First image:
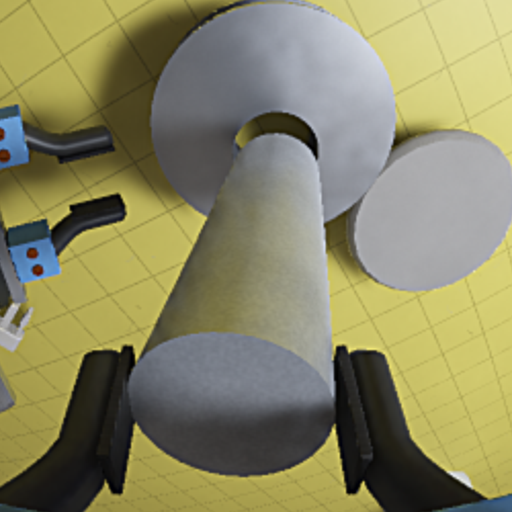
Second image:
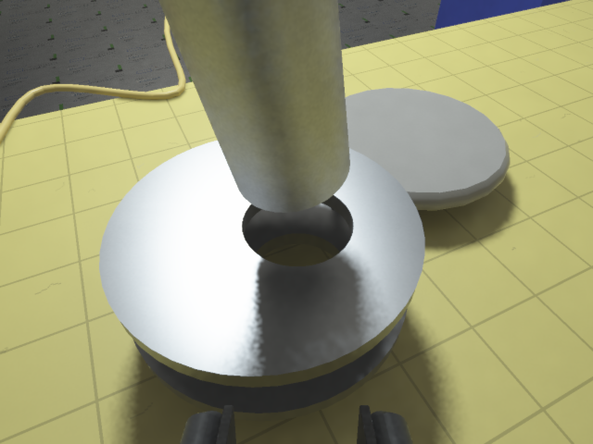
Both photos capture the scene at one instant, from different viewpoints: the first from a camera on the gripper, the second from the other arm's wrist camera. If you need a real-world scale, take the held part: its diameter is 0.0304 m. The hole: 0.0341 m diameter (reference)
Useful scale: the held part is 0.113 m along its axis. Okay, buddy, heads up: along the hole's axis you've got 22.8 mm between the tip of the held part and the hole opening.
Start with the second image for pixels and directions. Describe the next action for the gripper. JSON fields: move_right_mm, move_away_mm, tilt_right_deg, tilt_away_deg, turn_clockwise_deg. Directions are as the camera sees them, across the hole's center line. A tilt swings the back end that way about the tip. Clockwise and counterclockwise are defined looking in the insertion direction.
{"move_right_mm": 1.4, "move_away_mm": 1.8, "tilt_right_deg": 9, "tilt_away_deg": 7, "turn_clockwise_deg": 0}
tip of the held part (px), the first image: [275, 175]
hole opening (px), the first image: [275, 152]
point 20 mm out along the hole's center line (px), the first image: [280, 175]
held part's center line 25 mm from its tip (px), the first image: [270, 201]
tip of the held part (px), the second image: [291, 166]
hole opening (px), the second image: [297, 222]
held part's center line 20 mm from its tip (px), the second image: [276, 103]
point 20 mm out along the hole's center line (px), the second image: [297, 170]
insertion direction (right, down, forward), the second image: [0.01, 0.69, 0.72]
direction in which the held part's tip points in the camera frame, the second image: [0.16, 0.59, 0.79]
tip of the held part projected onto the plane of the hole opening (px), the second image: [293, 226]
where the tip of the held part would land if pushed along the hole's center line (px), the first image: [271, 150]
